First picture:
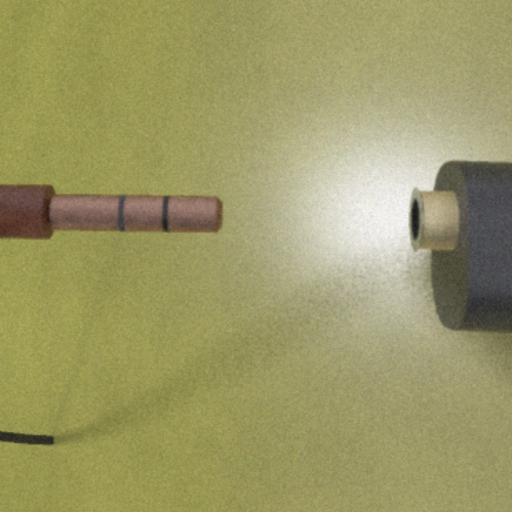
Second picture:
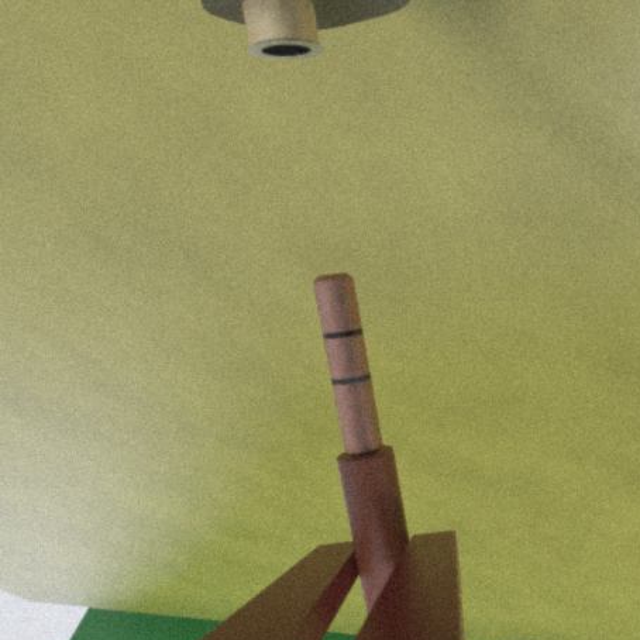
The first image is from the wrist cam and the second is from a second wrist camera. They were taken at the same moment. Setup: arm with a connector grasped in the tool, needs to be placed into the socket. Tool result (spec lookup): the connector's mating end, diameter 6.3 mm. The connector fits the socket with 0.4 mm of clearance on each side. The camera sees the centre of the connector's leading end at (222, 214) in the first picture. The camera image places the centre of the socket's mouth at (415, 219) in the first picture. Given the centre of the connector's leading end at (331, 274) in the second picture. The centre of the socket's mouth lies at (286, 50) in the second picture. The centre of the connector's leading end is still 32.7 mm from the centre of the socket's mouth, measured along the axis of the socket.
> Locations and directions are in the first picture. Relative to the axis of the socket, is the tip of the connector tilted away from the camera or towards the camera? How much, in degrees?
Away, 1 degree
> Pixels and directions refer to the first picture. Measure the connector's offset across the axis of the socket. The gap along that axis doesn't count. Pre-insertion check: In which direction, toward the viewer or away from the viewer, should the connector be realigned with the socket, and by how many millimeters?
Toward the viewer, 1 mm
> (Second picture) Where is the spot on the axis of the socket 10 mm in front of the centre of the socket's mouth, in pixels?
(299, 122)
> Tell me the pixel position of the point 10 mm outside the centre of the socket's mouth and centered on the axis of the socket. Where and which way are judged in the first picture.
(355, 217)
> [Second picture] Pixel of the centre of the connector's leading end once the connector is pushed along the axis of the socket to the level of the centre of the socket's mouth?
(292, 50)
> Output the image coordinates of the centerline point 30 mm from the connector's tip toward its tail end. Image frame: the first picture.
(49, 211)
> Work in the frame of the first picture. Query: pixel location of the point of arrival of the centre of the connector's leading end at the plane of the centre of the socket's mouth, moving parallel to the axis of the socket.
(414, 221)
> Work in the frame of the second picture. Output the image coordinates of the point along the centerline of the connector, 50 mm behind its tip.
(385, 561)
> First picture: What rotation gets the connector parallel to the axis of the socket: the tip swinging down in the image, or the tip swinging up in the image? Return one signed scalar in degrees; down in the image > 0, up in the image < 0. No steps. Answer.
1
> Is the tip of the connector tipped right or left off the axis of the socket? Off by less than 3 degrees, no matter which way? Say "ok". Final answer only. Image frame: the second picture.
ok
